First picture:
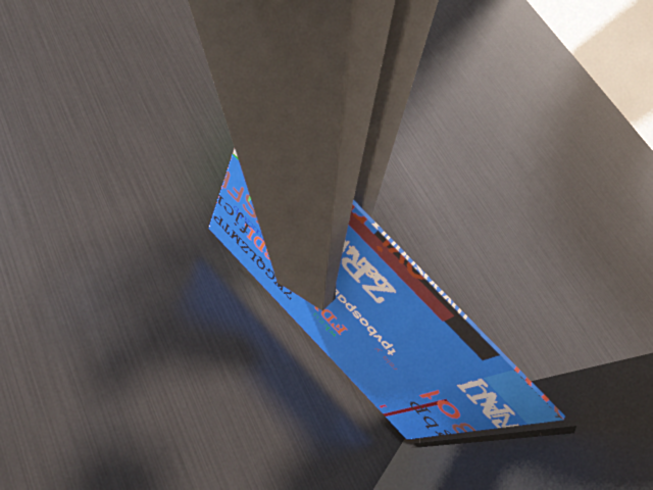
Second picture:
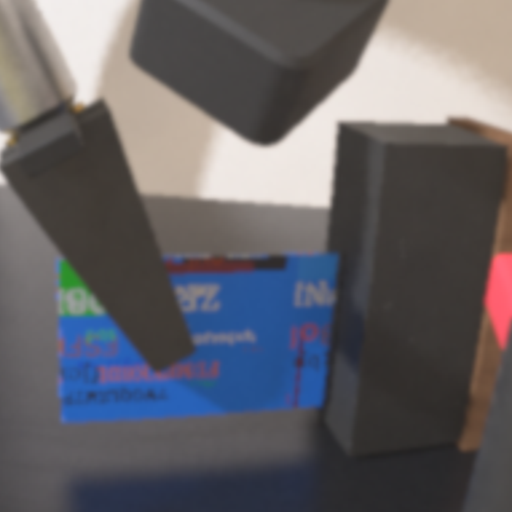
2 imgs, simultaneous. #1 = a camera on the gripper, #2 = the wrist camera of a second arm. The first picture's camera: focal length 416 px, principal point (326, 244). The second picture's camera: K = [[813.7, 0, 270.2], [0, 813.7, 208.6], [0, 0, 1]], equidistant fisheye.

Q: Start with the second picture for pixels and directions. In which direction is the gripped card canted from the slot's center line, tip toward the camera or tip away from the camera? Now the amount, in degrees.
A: 0°
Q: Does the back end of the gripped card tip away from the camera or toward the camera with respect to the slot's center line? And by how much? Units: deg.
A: 0°
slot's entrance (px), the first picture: (475, 439)
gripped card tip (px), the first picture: (469, 430)
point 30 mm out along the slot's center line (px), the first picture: (387, 346)
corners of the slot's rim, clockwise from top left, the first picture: (415, 443), (574, 425), (571, 433), (412, 448)
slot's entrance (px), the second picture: (336, 332)
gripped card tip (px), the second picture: (329, 332)
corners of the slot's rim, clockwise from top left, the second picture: (343, 252), (345, 254), (329, 405), (328, 403)
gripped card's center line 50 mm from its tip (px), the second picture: (176, 340)
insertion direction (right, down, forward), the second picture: [0.96, -0.01, 0.29]
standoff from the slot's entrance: 2 mm
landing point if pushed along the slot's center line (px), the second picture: (336, 331)
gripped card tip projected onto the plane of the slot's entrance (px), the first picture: (476, 438)
